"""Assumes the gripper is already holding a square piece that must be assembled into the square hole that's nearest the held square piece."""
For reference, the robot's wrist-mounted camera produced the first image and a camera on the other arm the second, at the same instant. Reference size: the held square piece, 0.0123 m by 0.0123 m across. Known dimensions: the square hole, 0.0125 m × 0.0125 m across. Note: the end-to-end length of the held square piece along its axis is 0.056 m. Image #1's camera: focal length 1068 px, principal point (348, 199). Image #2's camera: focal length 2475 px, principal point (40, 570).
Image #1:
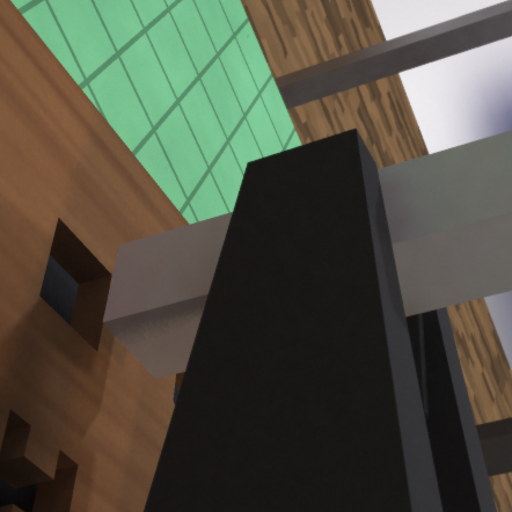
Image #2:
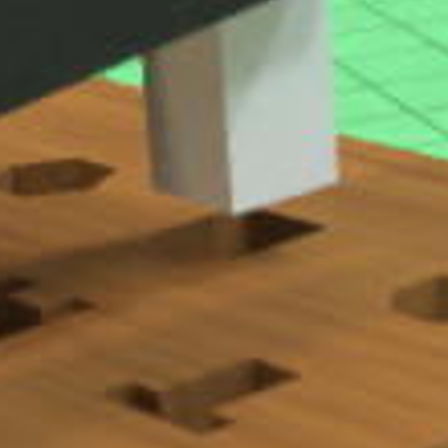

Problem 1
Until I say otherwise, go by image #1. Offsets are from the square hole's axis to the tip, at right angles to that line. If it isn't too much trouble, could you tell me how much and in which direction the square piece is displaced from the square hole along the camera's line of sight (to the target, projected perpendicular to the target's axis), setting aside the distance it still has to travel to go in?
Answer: 1.6 mm away from the camera
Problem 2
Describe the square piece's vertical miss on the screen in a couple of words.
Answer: Too far down
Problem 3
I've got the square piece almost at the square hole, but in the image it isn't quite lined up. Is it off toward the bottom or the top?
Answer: bottom
